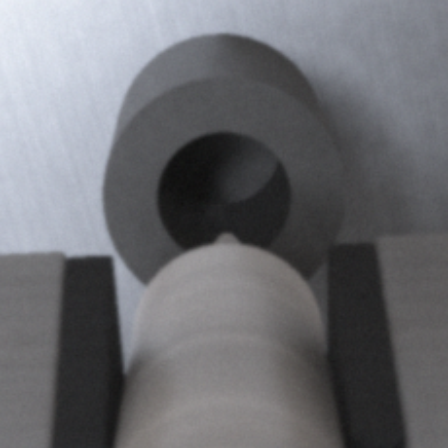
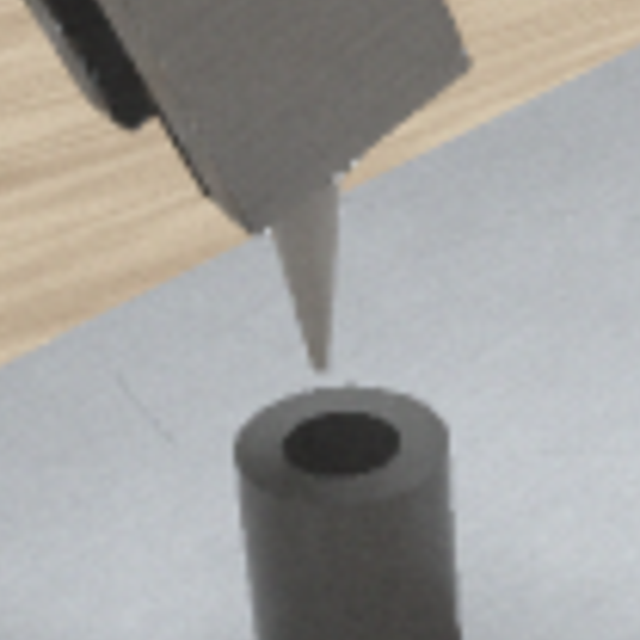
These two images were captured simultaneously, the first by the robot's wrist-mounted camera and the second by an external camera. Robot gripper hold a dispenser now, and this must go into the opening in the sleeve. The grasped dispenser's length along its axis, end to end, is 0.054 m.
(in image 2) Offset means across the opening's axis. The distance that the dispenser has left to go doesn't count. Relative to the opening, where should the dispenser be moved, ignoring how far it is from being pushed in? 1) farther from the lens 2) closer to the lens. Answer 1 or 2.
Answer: 1

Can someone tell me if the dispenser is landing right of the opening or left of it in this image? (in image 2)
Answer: It's landing left of it.

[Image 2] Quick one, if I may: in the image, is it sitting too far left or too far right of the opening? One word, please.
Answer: left

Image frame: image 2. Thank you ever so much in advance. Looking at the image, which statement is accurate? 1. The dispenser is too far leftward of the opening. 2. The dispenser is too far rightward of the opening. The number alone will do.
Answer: 1
